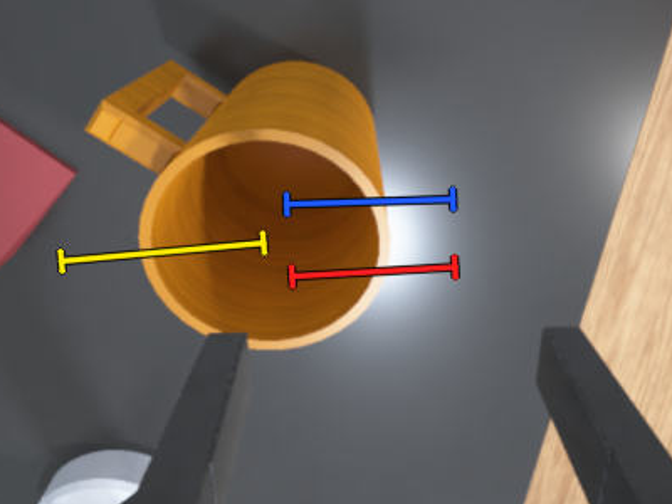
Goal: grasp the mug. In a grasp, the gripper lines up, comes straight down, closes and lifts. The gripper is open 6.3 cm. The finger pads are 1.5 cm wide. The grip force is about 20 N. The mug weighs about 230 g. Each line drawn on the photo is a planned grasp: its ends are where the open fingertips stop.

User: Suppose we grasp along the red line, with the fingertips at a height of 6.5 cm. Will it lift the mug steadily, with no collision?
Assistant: No.
